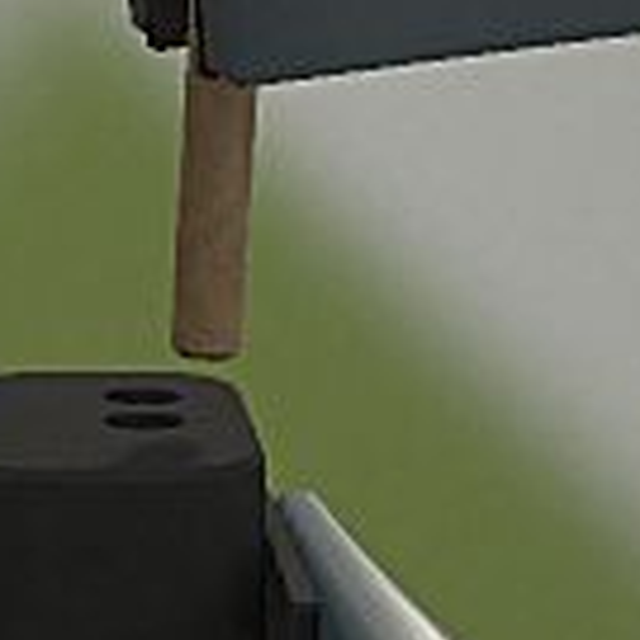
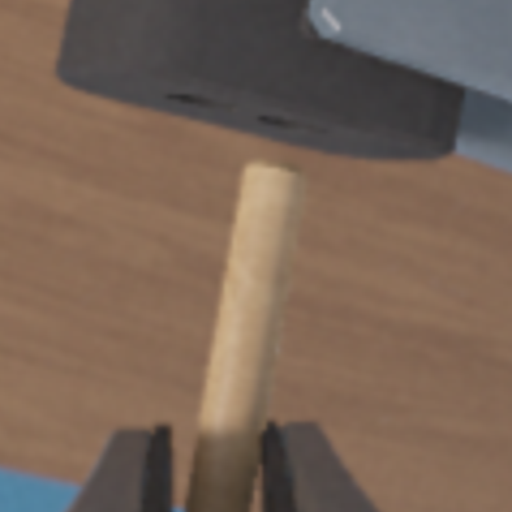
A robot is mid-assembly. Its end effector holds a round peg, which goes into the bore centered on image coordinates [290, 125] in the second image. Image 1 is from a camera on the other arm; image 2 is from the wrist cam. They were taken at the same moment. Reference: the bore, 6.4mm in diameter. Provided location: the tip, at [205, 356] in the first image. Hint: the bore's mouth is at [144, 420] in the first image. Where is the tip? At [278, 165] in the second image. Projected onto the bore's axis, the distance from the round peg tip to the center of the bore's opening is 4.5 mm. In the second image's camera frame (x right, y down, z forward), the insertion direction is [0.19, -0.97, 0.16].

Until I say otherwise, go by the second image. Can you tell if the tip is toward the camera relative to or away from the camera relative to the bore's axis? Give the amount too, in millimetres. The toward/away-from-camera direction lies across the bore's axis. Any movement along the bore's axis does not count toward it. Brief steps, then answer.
The second image: tip at [278, 165], bore at [290, 125]
The first image: tip at [205, 356], bore at [144, 420]
Let g be the gap along the axis, d the offset away from the second image's camera, and s the offset to the right in the second image
s ≈ -0.4 mm
In the second image it looks 3.7 mm out along the axis: 0.99 g + 0.13 d = 3.7
In the first image it looks 4.8 mm across the axis (right is positive): -0.9 d + 0.44 s = 4.8
Solving: g = 4.5 mm, d = -5.5 mm
=> 5.5 mm toward
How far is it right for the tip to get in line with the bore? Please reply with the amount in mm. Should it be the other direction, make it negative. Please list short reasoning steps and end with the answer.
Tip at [278, 165], bore at [290, 125]
Gap along the axis ≈ 4.5 mm
Pushed straight in, it lands at [287, 116]
Its miss has a component of 4.4 px left
Scale that way ≈ 10.93 px/mm
Offset = 4.4 / 10.93 = 0.4 mm
=> 0.4
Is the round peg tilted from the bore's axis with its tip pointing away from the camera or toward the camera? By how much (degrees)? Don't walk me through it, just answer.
3° away
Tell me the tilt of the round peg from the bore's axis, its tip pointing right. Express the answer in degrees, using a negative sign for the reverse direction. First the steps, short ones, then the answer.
Tip at [278, 165]
20 mm back along its center line: [238, 390]
If it were straight, that would be at [234, 389]
The difference has a component of 3.8 px right
At about 11.5 px/mm, that's 3.8 / 11.5 = 0.3 mm
Its rear end leans asin(0.3 / 20) = 1° that way, so its tip points left
=> -1
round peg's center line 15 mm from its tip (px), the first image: [216, 167]
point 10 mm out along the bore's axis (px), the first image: [144, 291]
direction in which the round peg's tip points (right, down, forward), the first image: [-0.06, 1.00, 0.01]
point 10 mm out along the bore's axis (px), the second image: [270, 230]
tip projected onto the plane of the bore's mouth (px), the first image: [205, 413]
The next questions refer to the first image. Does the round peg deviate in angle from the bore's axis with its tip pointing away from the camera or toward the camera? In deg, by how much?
1° toward
